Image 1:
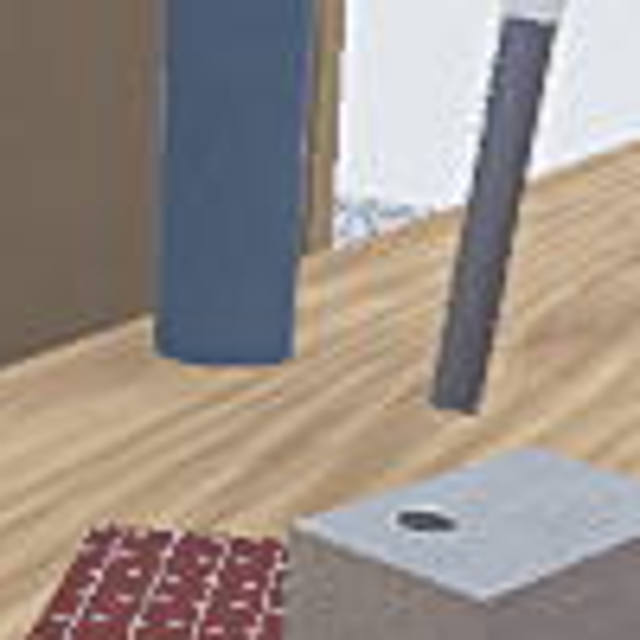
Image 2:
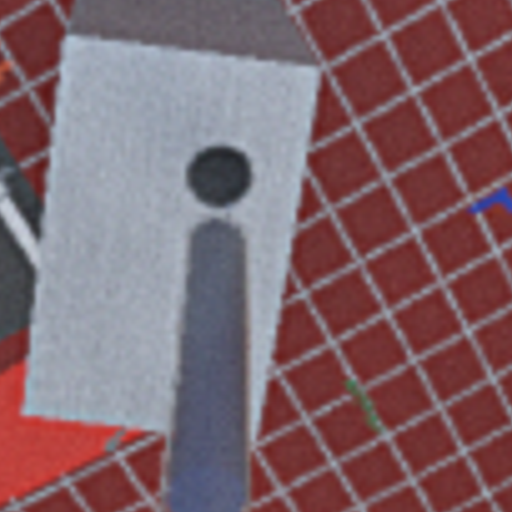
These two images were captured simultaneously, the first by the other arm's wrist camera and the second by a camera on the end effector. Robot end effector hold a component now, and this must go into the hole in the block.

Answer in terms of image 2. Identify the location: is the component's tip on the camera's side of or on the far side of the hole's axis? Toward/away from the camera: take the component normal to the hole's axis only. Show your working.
Image 2: leading end at [217, 238], hole at [220, 177]
Image 1: leading end at [454, 406], hole at [427, 519]
Let g be the gap along the axis, d the offset away from image 2's camera, and s the offset to the right in image 2
s ≈ -1.9 mm
In image 2 it looks 7.9 mm out along the axis: 0.31 g + 0.95 d + 0.02 s = 7.9
In image 1 it looks 17.3 mm out along the axis: 0.94 g + 0.33 d + 0.12 s = 17.3
Solving: g = 17.7 mm, d = 2.6 mm
Answer: far side

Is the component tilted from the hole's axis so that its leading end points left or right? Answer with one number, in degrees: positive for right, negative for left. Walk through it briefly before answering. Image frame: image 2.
Leading end at [217, 238]
50 mm back along its center line: [208, 455]
If it were straight, that would be at [244, 414]
The difference has a component of 42.9 px left
At about 10.07 px/mm, that's 42.9 / 10.07 = 4.3 mm
Its rear end leans asin(4.3 / 50) = 5° that way, so its leading end points right
Answer: 5

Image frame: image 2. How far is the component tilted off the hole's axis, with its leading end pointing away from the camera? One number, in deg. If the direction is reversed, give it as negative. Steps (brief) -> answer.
Leading end at [217, 238]
50 mm back along its center line: [208, 455]
If it were straight, that would be at [244, 414]
The difference has a component of 35.9 px away from the camera
At about 8.81 px/mm, that's 35.9 / 8.81 = 4.1 mm
Its rear end leans asin(4.1 / 50) = 5° that way, so its leading end points towards the camera
Answer: -5

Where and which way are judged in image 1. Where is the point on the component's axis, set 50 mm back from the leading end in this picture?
[520, 70]

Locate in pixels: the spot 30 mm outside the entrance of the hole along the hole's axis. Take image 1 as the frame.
[442, 329]

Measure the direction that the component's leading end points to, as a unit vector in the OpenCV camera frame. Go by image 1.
[-0.18, 0.94, 0.31]

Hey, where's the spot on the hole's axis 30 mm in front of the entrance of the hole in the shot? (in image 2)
[234, 250]

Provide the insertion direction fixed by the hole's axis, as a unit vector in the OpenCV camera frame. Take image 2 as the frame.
[-0.01, -0.26, 0.97]

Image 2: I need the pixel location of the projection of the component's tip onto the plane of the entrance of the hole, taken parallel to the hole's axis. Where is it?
[210, 196]

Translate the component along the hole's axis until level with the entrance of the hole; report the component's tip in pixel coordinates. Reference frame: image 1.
[444, 516]
